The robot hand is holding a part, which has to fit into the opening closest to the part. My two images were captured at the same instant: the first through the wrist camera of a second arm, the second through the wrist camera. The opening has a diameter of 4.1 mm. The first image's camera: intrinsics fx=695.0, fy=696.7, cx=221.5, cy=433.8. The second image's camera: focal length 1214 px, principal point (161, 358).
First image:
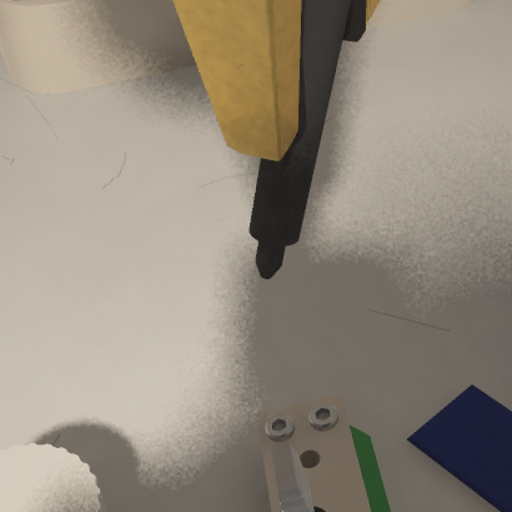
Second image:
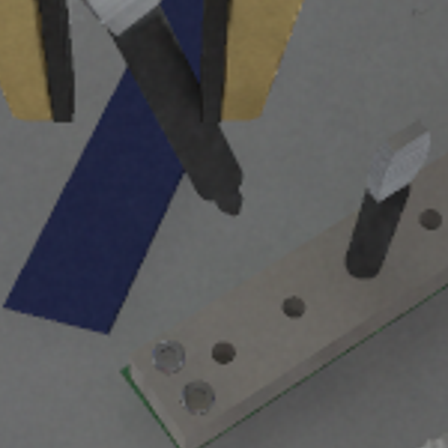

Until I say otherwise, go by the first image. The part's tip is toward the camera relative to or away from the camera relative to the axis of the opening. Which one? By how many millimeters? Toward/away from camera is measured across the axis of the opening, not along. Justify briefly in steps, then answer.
The first image: leading end at (266, 275), opening at (309, 459)
The second image: leading end at (235, 211), opening at (223, 352)
Let g be the gap along the axis, d the offset away from the first image's camera, and s the offset to the right in the first image
s ≈ 2.4 mm
In the first image it looks 25.1 mm out along the axis: 0.55 g + 0.83 d - 0.01 s = 25.1
In the second image it looks 19.1 mm out along the axis: 0.33 g - 0.66 d + 0.68 s = 19.1
Solving: g = 48.8 mm, d = -2.1 mm
Answer: toward, 2.1 mm
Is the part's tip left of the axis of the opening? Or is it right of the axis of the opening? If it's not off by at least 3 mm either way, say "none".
none
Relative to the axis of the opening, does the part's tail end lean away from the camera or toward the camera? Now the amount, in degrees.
away, 7 degrees
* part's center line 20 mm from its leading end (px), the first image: (295, 123)
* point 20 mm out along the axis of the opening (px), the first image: (288, 396)
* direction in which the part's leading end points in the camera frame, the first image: [-0.12, 0.72, 0.69]
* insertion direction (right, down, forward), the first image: [0.28, 0.55, 0.79]
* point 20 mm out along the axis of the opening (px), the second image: (227, 310)
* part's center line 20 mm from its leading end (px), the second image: (181, 109)
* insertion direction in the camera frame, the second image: [0.02, 0.32, 0.95]
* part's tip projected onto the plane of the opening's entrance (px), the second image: (224, 335)
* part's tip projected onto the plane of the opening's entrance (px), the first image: (324, 464)
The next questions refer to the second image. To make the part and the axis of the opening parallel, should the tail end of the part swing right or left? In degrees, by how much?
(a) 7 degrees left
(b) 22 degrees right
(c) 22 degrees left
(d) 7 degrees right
b
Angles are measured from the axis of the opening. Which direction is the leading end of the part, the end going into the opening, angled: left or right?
right
